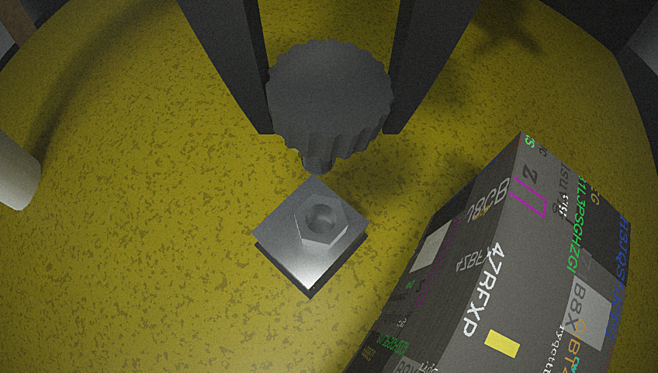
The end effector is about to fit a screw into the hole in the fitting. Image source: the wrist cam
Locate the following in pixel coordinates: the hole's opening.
[320, 218]

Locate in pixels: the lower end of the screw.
[317, 160]

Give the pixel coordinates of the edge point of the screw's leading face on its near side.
[317, 175]

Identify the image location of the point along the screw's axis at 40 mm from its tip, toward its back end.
[330, 88]

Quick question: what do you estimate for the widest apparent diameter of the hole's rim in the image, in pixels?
31 px

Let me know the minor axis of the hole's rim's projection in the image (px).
29 px

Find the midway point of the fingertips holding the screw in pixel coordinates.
[329, 124]

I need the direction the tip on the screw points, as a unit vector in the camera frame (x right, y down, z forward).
[-0.11, 0.32, 0.94]

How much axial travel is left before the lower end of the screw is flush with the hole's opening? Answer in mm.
29.9 mm

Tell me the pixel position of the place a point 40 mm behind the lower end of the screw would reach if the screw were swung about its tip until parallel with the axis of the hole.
[319, 76]

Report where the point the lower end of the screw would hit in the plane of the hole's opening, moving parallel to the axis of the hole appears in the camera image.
[317, 193]

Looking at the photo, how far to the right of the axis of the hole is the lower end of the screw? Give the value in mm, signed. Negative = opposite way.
-2.1

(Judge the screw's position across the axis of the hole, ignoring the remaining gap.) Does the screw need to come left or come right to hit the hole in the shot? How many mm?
Right, 2.1 mm

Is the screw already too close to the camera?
No

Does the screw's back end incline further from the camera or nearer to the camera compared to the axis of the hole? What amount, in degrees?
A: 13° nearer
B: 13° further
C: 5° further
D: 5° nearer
D

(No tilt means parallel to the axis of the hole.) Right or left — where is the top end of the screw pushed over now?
It is pushed over to the right.

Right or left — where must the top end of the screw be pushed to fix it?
It must be pushed to the left.

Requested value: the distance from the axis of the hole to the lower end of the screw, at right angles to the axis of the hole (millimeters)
11.9 mm
